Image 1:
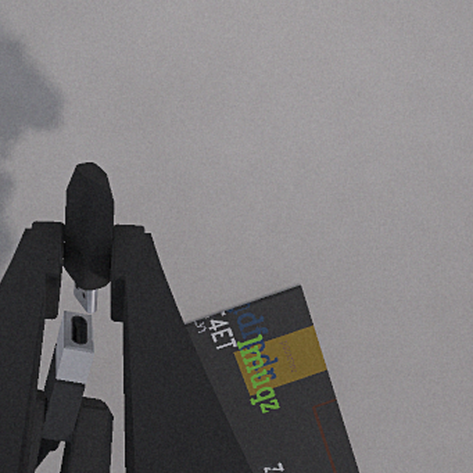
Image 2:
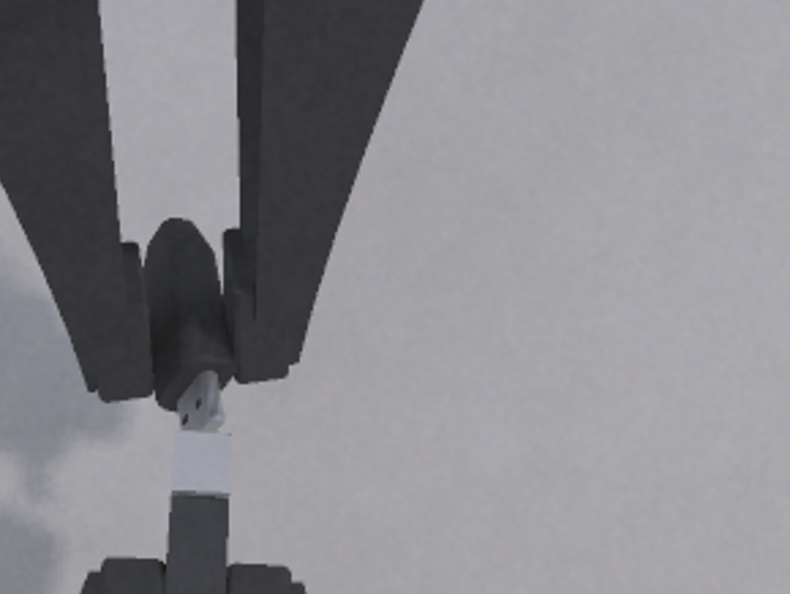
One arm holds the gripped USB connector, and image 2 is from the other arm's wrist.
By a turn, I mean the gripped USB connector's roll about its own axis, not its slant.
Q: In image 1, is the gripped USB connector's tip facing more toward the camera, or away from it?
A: Away

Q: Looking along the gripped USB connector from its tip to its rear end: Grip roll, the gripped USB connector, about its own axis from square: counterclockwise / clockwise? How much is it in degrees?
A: Clockwise, 28°

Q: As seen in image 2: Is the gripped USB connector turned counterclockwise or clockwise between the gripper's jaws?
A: Clockwise

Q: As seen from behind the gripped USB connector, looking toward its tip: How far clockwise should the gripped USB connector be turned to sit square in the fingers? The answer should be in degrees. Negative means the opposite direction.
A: 28
